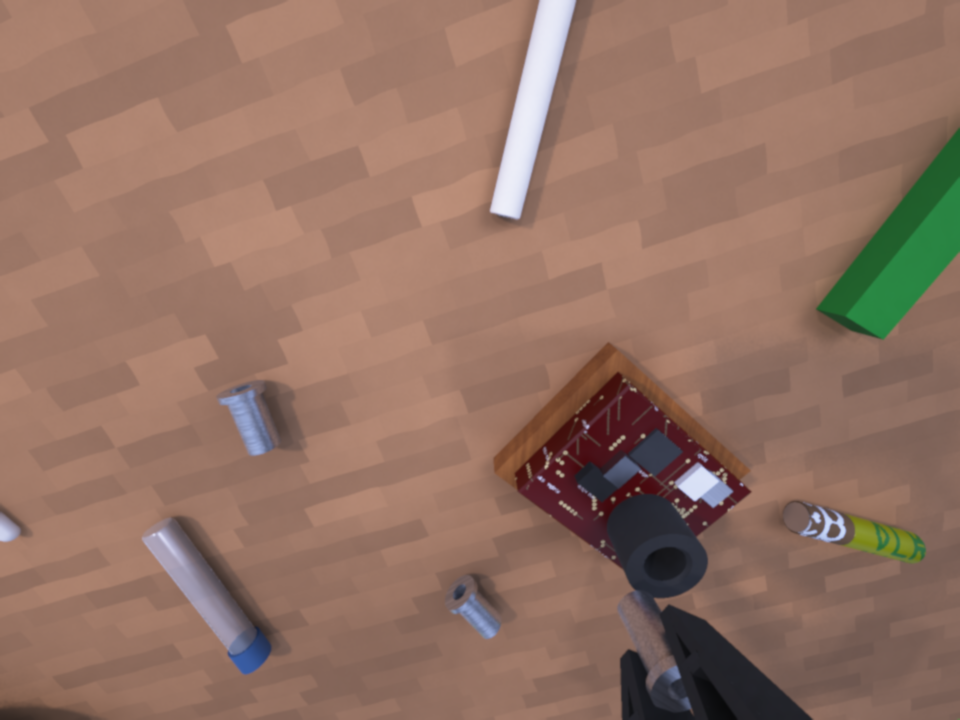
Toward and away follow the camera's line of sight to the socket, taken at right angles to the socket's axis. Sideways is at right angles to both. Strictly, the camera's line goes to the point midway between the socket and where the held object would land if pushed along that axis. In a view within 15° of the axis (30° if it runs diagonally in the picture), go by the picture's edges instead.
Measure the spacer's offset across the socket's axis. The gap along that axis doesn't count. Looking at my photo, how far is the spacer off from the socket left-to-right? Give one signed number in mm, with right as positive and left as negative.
-11.1 mm
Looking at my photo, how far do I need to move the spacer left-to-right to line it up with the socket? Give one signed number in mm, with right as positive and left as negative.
+11.1 mm
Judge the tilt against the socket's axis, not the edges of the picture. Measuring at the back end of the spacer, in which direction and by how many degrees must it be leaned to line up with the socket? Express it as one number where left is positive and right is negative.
+6°
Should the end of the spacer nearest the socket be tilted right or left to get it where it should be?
right
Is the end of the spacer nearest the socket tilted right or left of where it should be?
left
